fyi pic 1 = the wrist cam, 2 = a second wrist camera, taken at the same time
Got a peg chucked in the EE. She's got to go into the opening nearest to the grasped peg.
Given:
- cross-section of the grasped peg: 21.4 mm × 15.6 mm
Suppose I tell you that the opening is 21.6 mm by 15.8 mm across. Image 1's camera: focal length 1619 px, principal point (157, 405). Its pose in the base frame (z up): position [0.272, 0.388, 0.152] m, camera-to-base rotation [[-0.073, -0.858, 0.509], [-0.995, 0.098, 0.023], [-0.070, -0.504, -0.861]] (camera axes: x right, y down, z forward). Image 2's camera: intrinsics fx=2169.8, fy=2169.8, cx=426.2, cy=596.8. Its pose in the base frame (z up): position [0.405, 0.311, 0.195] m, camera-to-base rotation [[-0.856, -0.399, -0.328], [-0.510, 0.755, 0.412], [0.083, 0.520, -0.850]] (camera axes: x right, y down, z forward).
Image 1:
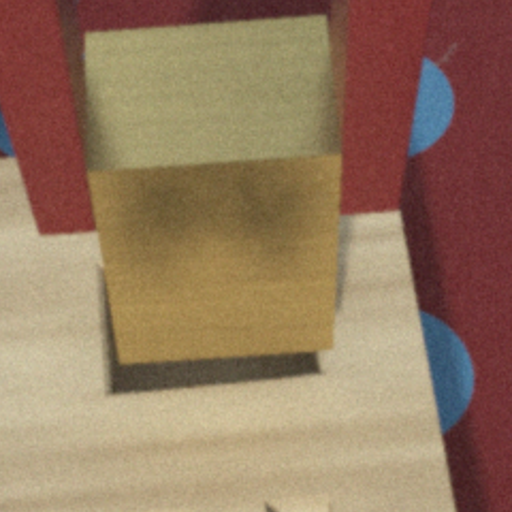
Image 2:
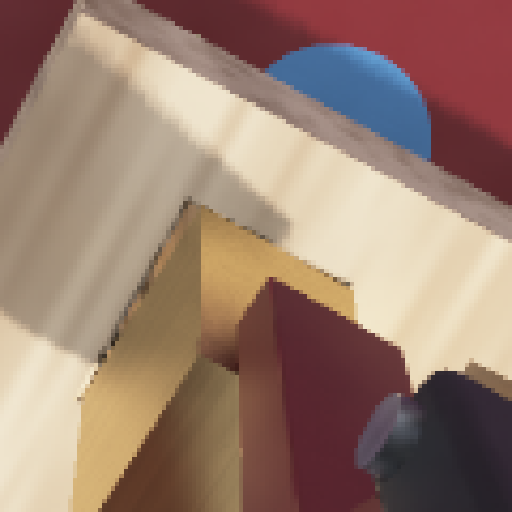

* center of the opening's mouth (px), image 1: (208, 316)
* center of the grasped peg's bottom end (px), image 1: (222, 292)
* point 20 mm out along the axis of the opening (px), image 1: (199, 198)
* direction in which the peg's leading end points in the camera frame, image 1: [0.07, 0.50, 0.86]
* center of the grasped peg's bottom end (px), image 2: (217, 343)
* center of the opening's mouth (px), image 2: (212, 341)
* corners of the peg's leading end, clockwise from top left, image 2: (201, 204), (353, 290), (232, 472), (83, 394)
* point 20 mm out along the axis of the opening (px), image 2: (211, 441)
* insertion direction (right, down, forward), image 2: [-0.08, -0.52, 0.85]
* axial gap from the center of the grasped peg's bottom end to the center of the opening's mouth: 4 mm
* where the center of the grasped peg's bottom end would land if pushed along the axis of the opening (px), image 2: (217, 326)
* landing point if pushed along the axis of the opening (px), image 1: (223, 312)
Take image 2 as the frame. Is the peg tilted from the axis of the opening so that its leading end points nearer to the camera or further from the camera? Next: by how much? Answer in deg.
0.0°
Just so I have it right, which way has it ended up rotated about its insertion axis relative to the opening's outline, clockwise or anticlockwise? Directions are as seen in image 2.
Clockwise
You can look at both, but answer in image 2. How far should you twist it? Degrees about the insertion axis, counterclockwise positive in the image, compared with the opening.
+2.3
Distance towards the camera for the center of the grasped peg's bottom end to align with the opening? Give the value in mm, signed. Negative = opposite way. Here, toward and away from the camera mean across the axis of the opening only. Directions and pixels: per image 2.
-2
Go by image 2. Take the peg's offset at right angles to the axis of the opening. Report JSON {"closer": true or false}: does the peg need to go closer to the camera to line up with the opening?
{"closer": false}
